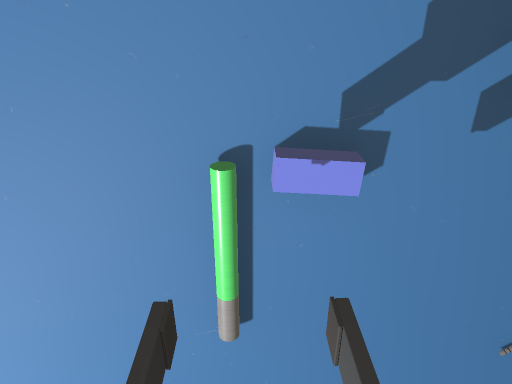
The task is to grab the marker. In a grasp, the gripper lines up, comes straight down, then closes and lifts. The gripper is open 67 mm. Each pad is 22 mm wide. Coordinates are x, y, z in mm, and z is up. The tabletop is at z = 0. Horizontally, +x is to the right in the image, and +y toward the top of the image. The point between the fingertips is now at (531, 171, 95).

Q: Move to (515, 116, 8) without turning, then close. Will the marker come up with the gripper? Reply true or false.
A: true

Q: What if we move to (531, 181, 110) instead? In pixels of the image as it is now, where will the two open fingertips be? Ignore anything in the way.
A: (165, 329) and (337, 326)

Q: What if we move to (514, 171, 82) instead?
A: (143, 299) and (286, 296)

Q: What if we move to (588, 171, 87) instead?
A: (301, 303) and (445, 300)
